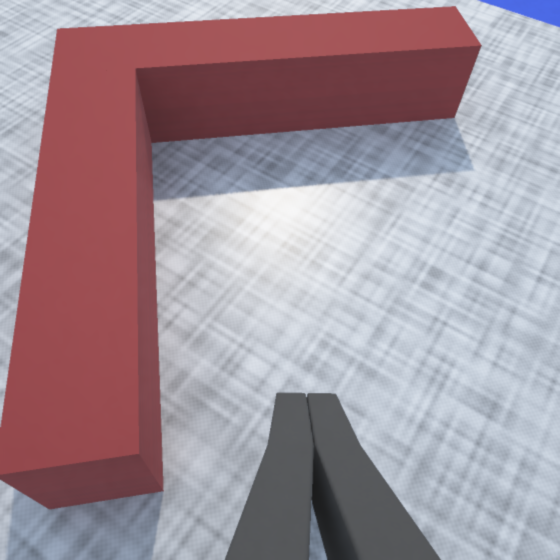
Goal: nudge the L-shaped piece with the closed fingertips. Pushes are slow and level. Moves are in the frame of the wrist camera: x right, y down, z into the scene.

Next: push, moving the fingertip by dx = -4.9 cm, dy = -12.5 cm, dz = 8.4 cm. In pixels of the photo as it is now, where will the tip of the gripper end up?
(174, 59)

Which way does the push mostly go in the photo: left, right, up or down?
up

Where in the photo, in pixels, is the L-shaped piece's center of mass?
(203, 145)

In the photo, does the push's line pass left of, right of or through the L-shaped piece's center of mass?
Through it

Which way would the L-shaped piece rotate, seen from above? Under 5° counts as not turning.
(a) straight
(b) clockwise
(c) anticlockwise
a
